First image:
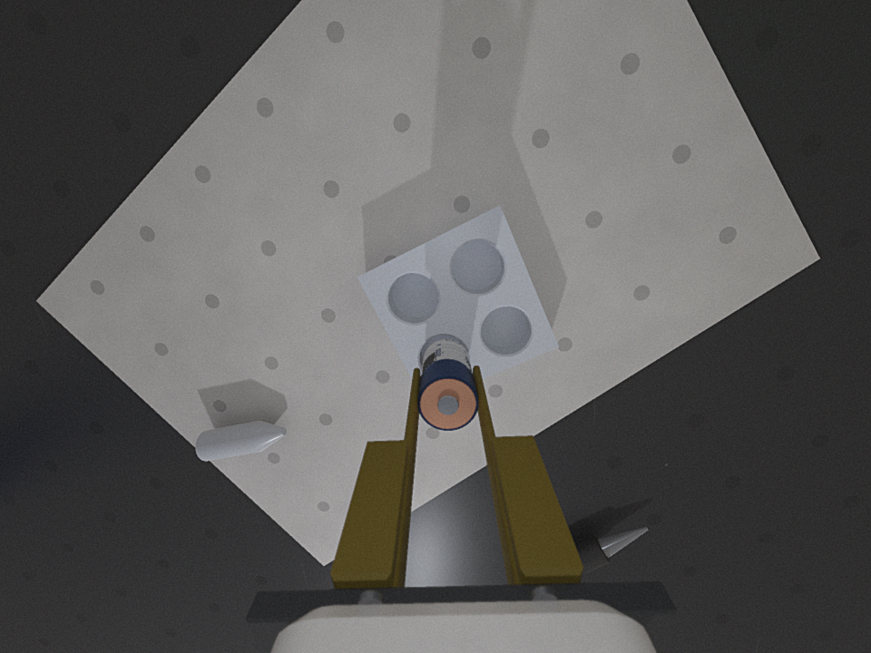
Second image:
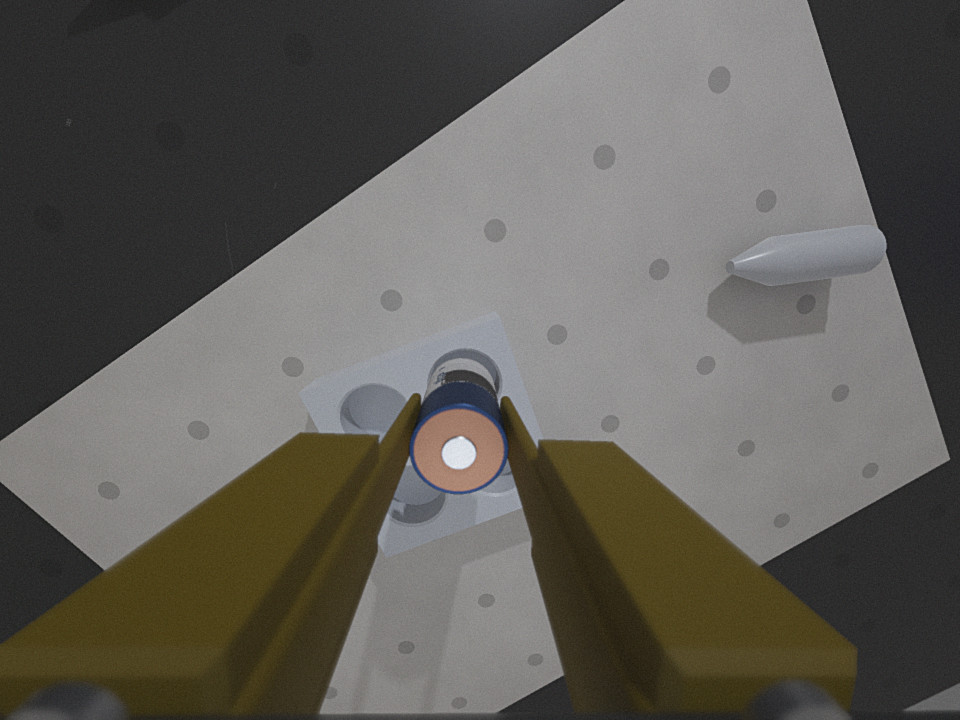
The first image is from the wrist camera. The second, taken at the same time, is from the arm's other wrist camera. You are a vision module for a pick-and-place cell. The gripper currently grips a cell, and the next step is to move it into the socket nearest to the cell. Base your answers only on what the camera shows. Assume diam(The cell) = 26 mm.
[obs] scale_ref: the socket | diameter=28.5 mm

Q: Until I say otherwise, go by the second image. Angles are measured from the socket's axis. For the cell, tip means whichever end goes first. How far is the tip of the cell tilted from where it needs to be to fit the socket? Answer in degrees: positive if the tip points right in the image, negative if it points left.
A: +2°

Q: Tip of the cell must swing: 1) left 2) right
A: 1

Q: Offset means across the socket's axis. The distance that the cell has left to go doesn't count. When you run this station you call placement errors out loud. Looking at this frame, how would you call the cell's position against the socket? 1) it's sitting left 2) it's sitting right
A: 1
